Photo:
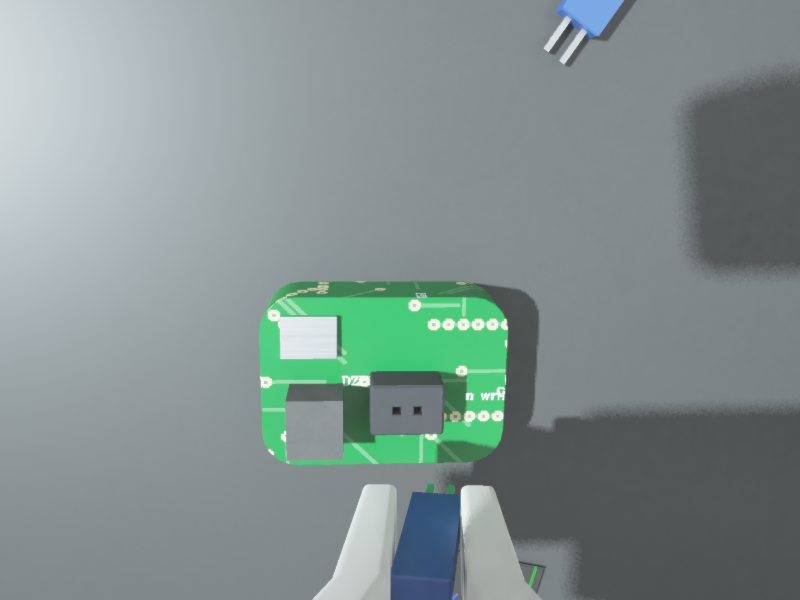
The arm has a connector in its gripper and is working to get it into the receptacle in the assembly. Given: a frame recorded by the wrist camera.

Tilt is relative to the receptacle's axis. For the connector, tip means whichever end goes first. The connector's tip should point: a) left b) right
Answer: a
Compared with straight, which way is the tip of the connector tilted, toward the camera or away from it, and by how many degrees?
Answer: Away from the camera, 4°
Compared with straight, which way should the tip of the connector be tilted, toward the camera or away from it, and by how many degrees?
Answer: Toward the camera, 4°
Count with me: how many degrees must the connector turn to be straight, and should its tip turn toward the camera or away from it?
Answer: 4 degrees, toward the camera.
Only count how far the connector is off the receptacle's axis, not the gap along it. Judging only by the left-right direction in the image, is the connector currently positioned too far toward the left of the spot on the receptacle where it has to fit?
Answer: No
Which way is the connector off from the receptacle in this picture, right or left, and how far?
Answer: Right, 2.7 mm
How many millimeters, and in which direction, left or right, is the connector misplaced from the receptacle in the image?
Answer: 2.7 mm, right
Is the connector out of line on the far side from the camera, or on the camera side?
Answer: On the far side from the camera, 14.0 mm.
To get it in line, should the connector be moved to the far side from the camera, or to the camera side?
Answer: To the camera side, 14.0 mm.
